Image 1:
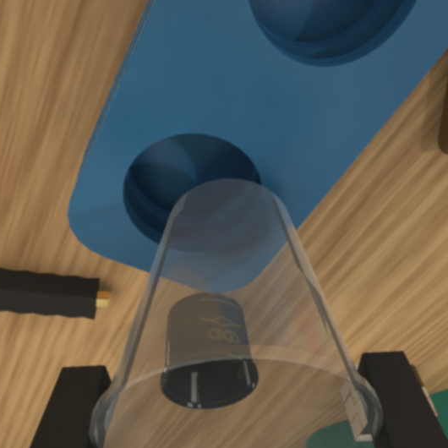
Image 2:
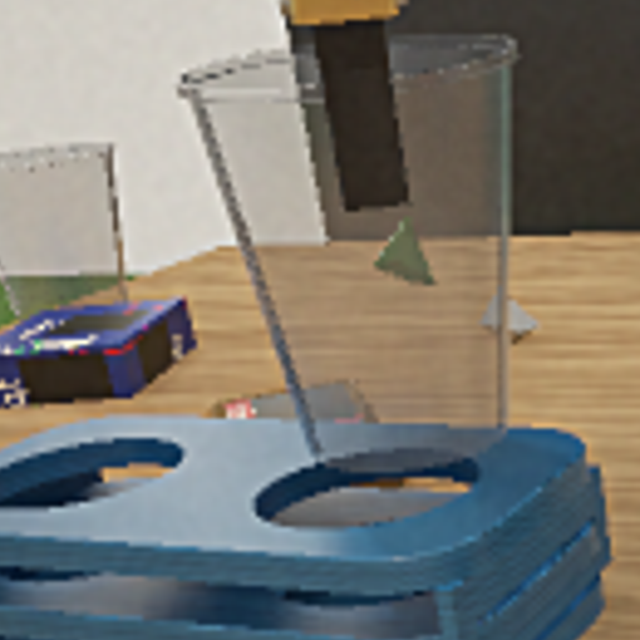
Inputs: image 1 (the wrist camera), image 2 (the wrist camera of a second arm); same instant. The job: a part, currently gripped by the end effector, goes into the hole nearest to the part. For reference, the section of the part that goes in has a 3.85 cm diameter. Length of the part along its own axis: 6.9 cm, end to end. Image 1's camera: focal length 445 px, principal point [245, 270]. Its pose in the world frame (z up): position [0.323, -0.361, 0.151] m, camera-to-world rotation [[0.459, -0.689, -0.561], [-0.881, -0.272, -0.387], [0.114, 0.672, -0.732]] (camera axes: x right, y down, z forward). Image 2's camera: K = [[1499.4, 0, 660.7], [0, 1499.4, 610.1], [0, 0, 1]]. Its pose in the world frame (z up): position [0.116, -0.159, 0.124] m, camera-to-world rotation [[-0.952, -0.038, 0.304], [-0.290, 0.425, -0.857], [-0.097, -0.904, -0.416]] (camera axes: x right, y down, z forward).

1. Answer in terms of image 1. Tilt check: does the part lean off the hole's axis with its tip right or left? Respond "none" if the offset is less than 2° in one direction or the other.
Right
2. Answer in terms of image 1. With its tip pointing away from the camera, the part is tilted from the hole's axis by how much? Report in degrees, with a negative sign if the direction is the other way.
0
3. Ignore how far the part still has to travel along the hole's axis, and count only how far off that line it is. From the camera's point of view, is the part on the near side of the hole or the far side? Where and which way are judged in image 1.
The far side.
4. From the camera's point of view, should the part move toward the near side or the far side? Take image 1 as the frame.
Toward the near side.
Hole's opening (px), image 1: [194, 198]
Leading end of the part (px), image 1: [229, 231]
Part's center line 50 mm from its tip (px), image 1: [235, 364]
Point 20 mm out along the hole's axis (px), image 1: [196, 239]
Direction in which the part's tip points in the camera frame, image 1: [-0.05, -0.68, 0.73]
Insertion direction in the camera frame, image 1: [-0.11, -0.67, 0.73]
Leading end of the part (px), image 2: [409, 433]
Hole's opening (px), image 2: [367, 486]
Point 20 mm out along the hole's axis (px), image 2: [348, 383]
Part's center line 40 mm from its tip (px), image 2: [375, 226]
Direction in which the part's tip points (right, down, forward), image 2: [0.08, 0.88, 0.47]
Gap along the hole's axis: 0.58 cm
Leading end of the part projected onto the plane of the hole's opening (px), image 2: [414, 462]
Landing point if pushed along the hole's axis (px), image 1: [228, 220]
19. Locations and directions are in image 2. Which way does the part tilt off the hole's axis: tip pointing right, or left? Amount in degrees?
0°
